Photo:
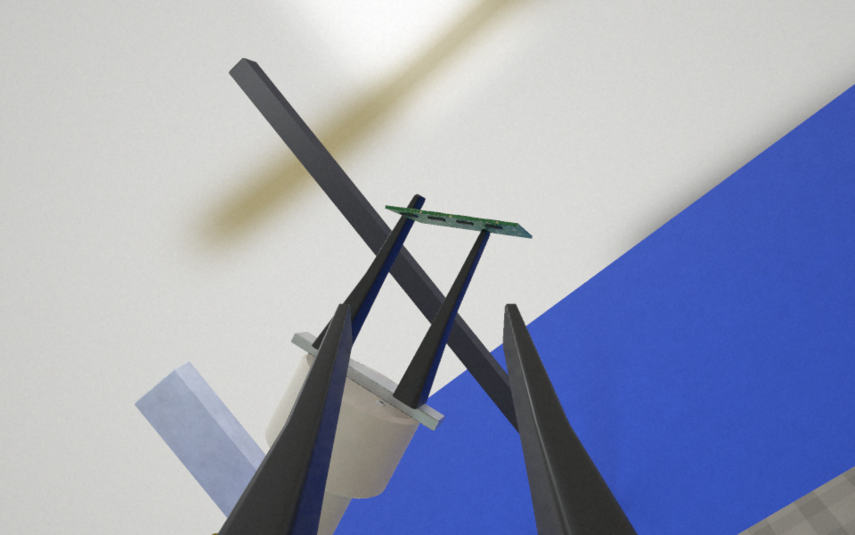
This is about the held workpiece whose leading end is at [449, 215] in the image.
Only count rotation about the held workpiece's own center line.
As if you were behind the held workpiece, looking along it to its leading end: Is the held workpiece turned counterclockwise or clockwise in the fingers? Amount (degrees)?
19.1 degrees clockwise
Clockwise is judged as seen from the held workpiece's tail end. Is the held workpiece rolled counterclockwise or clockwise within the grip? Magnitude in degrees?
19.1 degrees clockwise
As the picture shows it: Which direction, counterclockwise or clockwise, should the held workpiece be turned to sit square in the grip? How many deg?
19.1 degrees clockwise
